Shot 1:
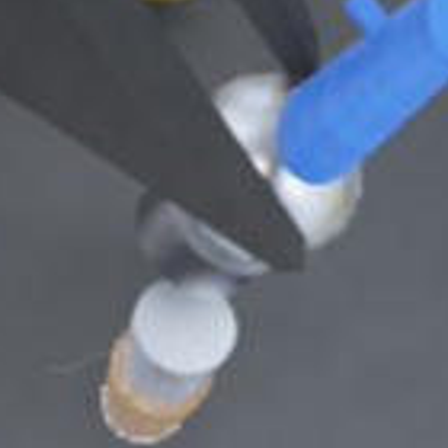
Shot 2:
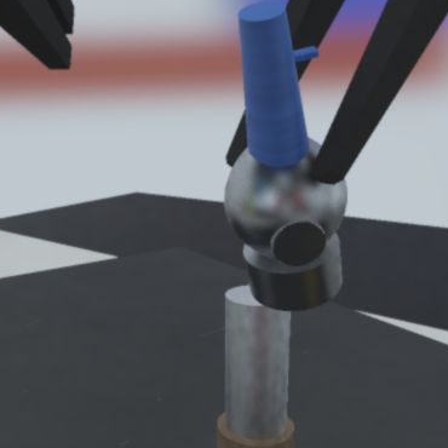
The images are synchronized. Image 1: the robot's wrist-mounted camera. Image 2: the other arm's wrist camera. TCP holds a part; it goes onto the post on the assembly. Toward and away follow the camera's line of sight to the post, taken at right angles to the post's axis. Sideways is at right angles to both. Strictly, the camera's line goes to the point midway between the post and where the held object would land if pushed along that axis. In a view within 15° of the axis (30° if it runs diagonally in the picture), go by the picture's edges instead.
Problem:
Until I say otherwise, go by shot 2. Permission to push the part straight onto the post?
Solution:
Not yet. Swing the part's tail end 7.8 deg right and 20.0 deg to the far side, pivoting on its bottom. Shift the part 10.6 mm left and 11.8 mm to the far side. Then guide it straight on.
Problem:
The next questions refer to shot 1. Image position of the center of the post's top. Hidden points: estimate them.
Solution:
[186, 325]
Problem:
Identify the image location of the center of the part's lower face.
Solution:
[197, 237]
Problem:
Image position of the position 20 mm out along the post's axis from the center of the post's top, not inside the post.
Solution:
[199, 299]
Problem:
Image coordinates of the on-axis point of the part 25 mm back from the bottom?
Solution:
[264, 180]
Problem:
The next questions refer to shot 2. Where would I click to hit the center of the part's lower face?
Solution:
[295, 283]
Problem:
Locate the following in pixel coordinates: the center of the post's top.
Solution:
[257, 294]
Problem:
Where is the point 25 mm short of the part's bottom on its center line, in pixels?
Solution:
[285, 207]
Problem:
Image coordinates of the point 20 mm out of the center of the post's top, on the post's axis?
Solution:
[259, 231]
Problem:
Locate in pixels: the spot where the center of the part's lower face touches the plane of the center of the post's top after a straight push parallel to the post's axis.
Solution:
[293, 309]
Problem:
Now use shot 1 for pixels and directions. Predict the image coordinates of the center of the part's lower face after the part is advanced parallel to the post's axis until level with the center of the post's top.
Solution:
[191, 249]
